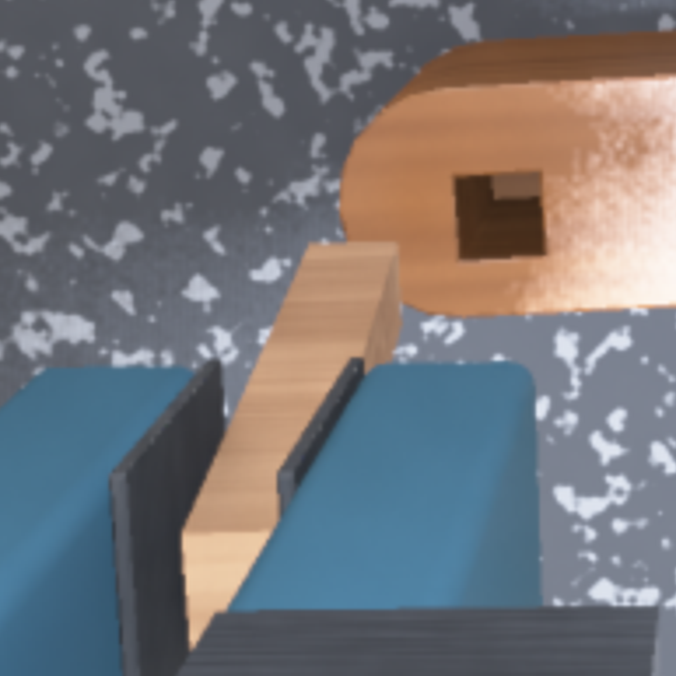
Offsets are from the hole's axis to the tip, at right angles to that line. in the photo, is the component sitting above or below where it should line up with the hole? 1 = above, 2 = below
2
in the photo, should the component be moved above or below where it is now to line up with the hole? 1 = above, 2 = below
1
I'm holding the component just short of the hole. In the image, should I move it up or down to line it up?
up
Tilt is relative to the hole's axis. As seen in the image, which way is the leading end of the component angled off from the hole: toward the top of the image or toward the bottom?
top
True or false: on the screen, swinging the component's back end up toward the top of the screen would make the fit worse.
False
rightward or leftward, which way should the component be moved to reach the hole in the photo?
rightward
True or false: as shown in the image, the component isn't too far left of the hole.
False
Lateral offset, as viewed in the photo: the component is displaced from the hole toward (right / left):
Left
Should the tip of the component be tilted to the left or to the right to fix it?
The tip should be tilted to the right.
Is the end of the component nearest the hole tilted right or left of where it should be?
left
